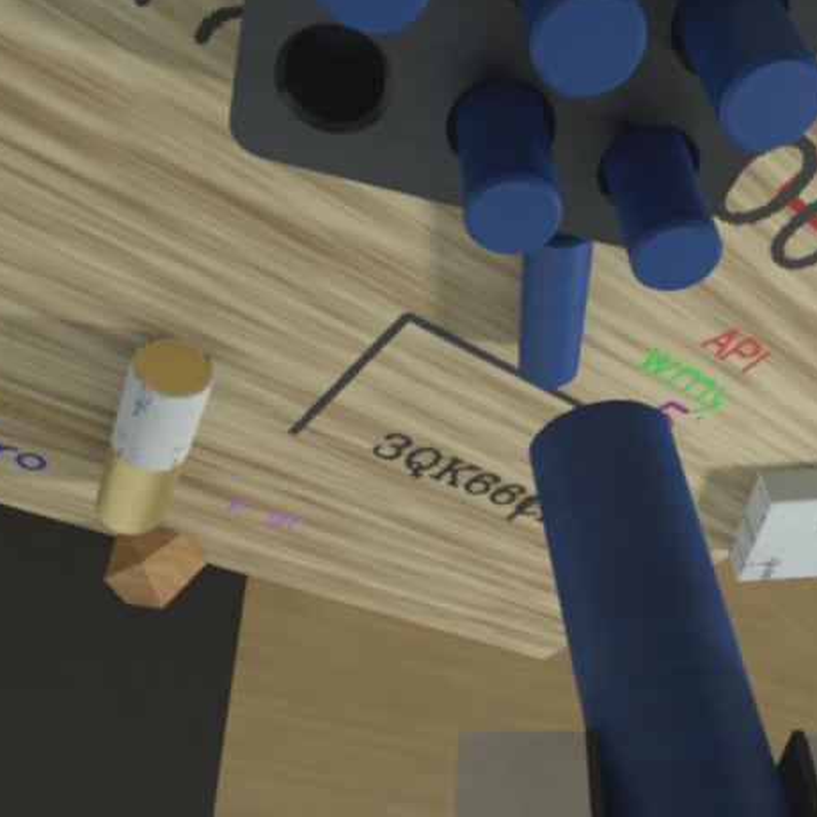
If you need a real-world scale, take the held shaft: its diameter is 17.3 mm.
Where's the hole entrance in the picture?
(334, 81)

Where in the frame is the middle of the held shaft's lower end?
(596, 432)

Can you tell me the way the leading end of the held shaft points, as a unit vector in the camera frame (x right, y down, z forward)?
[-0.17, -0.84, 0.51]

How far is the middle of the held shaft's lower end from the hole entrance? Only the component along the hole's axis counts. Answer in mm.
84.2 mm

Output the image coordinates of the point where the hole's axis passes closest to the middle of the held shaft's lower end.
(292, 444)

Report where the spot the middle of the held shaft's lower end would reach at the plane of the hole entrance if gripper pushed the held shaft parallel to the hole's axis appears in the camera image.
(530, 81)

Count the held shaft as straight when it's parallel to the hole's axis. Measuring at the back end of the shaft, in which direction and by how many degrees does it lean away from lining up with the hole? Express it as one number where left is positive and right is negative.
-6°

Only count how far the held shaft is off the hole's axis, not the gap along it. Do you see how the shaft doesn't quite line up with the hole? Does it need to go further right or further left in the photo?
It needs to go further left.

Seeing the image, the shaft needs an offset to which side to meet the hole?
The left

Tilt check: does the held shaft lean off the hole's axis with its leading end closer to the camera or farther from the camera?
Closer
